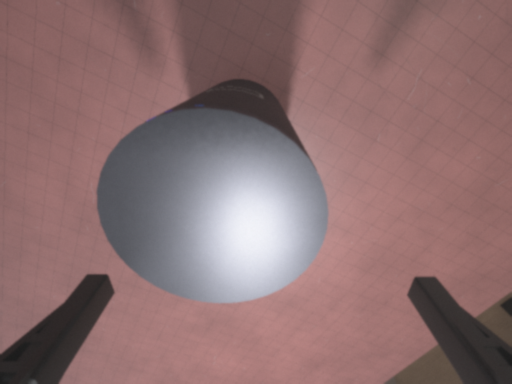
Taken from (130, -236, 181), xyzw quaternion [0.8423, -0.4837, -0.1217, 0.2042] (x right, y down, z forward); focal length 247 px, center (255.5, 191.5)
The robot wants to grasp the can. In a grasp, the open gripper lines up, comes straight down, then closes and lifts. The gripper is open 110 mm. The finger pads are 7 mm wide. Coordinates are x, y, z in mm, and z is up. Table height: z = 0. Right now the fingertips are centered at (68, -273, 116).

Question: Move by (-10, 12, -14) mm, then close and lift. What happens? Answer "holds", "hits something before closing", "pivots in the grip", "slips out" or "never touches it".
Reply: slips out

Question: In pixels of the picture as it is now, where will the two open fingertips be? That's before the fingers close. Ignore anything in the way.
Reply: (95, 261) and (353, 263)

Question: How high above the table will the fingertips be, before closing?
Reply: 102 mm
